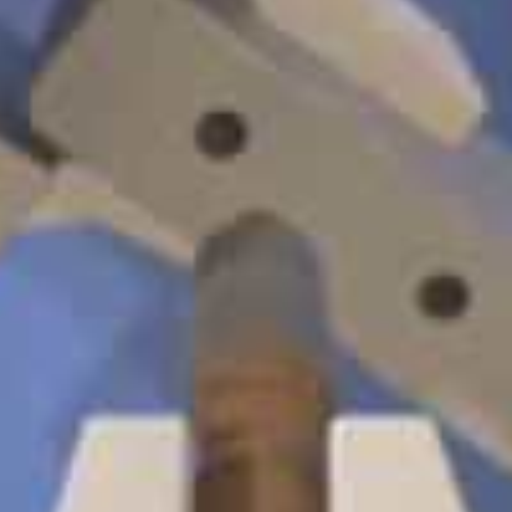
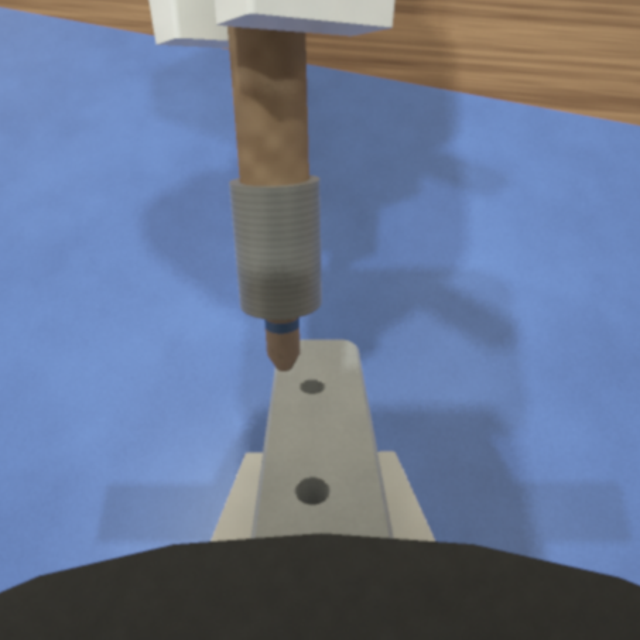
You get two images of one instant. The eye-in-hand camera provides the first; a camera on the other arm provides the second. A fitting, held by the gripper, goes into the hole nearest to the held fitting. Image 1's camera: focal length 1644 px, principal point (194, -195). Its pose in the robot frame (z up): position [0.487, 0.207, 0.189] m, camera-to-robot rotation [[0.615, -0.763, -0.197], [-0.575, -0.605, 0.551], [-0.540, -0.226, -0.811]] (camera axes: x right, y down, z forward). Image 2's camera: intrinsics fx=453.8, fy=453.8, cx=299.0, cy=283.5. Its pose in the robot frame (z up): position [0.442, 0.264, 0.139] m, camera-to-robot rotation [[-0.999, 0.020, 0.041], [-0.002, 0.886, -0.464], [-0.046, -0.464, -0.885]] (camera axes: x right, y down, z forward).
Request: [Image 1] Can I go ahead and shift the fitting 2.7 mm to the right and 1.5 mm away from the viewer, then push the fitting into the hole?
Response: Not yet. That move goes the wrong way. Shift the fitting 2.7 mm to the left and 1.5 mm away from the viewer. Then push it straight in.
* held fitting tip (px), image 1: (257, 221)
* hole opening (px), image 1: (221, 135)
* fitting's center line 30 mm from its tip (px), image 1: (260, 500)
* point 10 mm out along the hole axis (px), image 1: (219, 192)
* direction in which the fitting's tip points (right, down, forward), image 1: [0.03, -0.23, 0.97]
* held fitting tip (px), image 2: (284, 367)
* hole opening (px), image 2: (312, 490)
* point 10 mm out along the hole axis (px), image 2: (310, 425)
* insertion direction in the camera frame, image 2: [0.03, 0.93, 0.36]
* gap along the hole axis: 17.1 mm
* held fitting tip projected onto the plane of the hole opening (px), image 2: (290, 483)
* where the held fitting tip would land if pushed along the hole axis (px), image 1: (255, 118)
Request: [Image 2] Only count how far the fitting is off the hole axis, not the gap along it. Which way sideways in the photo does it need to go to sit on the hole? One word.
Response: right
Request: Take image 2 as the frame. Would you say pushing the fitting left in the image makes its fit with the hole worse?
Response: Yes
